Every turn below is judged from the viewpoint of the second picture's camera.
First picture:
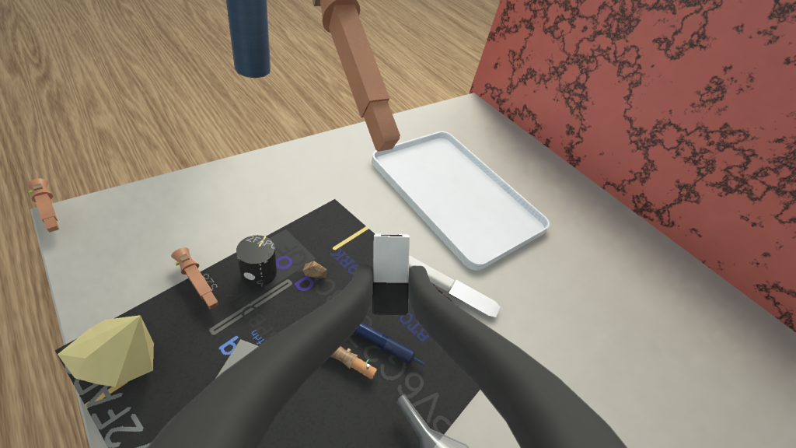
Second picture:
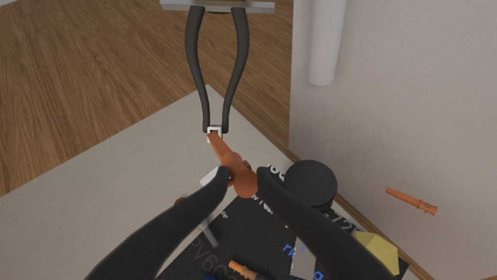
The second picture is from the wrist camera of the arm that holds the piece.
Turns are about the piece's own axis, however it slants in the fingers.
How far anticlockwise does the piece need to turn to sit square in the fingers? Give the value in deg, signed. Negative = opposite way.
-20
